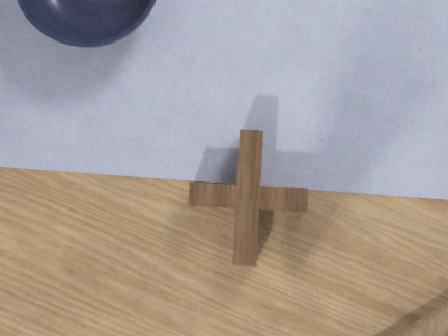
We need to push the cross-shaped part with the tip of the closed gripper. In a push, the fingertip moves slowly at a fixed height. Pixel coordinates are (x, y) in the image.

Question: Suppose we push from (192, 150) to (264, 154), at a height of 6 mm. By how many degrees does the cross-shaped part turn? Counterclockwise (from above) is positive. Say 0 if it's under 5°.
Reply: -30
